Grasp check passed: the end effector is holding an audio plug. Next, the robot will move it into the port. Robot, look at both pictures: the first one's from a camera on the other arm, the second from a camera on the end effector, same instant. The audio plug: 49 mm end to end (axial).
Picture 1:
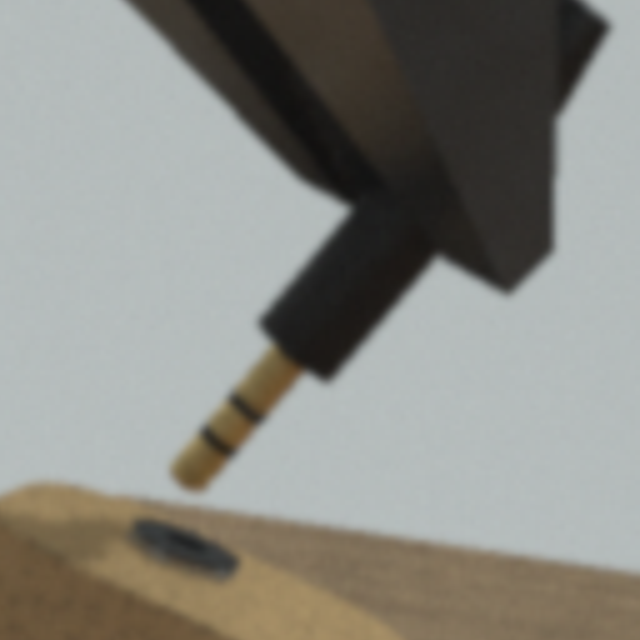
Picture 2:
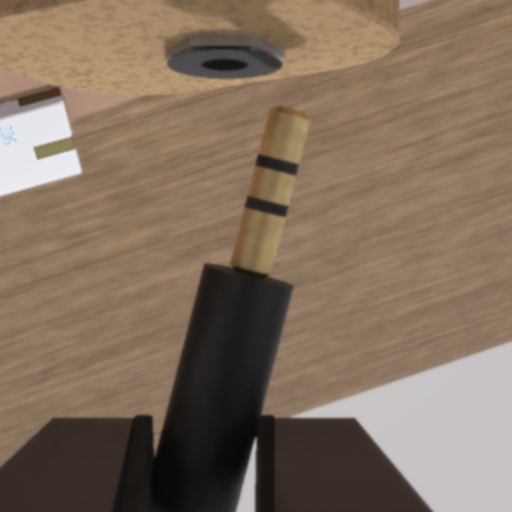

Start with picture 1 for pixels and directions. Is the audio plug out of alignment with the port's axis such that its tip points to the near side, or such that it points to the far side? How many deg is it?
far side, 2.8°

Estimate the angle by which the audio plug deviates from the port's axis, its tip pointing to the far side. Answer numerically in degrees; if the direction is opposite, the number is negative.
2.8

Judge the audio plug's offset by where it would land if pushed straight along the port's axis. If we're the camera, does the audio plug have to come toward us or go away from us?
toward us

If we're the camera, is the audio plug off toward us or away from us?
away from us

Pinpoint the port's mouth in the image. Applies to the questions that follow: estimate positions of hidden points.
(186, 542)

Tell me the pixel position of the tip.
(182, 483)

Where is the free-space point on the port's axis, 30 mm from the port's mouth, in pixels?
(335, 188)

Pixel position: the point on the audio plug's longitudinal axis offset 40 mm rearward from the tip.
(511, 94)

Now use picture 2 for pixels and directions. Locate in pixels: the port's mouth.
(224, 64)

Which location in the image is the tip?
(291, 109)

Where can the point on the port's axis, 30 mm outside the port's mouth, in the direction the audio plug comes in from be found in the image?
(222, 443)

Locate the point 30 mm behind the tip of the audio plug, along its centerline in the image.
(201, 462)

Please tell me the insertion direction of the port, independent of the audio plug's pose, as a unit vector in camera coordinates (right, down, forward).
[0.00, -0.99, 0.15]

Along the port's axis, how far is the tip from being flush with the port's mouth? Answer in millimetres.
3.1 mm

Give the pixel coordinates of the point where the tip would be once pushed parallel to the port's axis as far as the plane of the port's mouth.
(291, 72)

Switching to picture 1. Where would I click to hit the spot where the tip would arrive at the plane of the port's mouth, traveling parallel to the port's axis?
(168, 518)

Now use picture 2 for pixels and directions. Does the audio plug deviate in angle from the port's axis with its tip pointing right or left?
right

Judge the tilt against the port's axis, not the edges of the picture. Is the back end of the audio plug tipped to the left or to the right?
left
